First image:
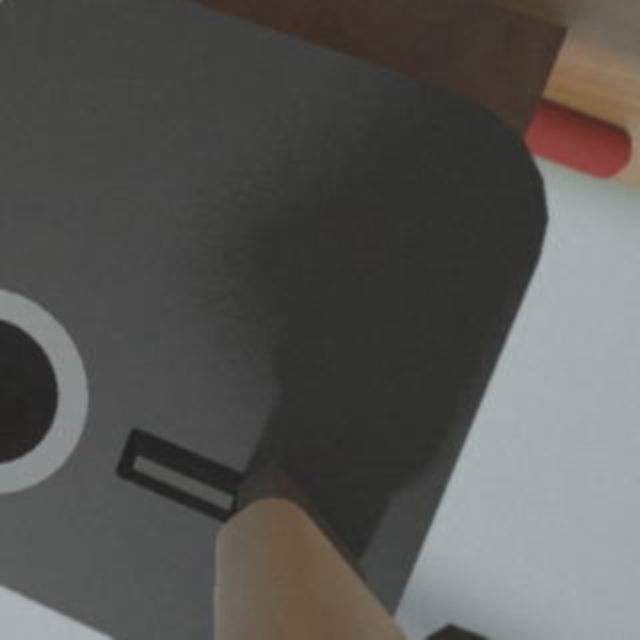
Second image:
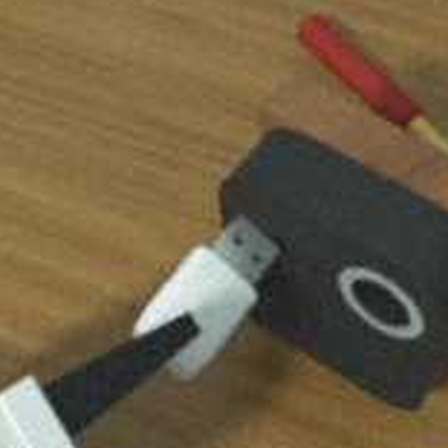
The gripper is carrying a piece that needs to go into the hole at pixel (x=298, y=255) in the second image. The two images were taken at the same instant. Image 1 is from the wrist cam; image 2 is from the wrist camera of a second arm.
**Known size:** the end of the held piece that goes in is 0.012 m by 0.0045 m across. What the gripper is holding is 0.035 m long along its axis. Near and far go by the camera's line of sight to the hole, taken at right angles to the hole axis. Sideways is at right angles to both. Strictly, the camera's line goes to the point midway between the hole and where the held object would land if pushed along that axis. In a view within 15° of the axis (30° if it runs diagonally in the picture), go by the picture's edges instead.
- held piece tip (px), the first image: (298, 525)
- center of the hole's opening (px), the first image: (186, 477)
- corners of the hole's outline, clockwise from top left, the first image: (132, 425), (260, 480), (241, 530), (113, 474)
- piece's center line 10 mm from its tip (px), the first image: (308, 582)
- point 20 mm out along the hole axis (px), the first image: (186, 597)
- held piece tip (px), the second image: (257, 234)
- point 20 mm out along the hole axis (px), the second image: (243, 322)
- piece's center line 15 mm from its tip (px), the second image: (218, 283)
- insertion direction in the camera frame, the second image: [0.58, -0.64, 0.50]
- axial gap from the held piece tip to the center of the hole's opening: 0.4 mm
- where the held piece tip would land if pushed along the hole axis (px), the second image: (258, 233)
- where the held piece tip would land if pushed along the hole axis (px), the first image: (298, 523)
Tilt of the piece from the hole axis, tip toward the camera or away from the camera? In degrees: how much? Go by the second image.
away, 1°
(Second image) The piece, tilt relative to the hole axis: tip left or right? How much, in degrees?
left, 2°
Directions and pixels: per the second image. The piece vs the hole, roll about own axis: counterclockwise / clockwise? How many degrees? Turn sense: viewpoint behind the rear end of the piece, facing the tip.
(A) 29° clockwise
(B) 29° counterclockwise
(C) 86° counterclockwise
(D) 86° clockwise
A
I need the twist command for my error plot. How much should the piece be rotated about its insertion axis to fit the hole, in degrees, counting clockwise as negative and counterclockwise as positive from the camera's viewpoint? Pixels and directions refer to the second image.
29°
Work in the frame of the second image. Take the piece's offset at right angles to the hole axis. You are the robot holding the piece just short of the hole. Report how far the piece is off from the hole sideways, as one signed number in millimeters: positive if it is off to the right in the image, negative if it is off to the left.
-9.9 mm
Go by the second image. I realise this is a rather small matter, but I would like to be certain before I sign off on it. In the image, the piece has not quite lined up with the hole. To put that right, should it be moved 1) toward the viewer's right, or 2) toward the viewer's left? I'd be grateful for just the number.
1
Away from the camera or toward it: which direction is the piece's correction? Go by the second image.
Toward the camera.
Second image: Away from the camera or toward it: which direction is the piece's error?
Away from the camera.
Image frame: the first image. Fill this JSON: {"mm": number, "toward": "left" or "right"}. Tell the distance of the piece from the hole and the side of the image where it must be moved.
{"mm": 9.7, "toward": "left"}
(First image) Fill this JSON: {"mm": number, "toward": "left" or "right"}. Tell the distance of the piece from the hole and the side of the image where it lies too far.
{"mm": 9.7, "toward": "right"}
